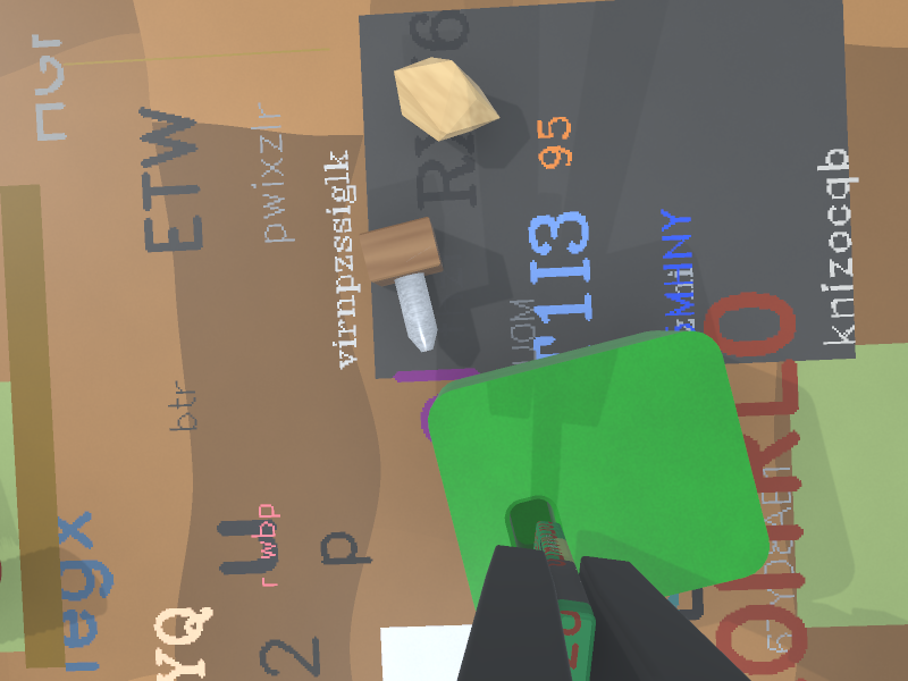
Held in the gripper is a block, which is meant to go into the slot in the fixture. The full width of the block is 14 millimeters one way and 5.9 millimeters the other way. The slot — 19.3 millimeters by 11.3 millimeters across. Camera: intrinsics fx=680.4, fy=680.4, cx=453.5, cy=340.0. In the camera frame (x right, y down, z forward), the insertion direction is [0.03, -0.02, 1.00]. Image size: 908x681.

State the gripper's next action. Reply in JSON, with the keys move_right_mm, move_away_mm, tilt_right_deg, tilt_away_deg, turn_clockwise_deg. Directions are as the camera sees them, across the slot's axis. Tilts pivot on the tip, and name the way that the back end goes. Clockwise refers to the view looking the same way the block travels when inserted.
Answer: {"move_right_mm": -1.1, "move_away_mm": 0.0, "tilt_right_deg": 1, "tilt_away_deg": 3, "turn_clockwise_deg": -21}

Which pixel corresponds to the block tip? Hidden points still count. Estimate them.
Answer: (545, 550)

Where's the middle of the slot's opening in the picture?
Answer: (537, 539)

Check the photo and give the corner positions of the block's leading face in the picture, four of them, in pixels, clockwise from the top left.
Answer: (539, 522), (558, 525), (552, 578), (533, 575)

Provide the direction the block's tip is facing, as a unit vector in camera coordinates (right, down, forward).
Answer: [0.07, 0.03, 1.00]

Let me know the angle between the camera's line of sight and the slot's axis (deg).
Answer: 18

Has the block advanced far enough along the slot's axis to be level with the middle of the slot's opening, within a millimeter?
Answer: no

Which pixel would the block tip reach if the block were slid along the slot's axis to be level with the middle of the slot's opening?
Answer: (541, 538)
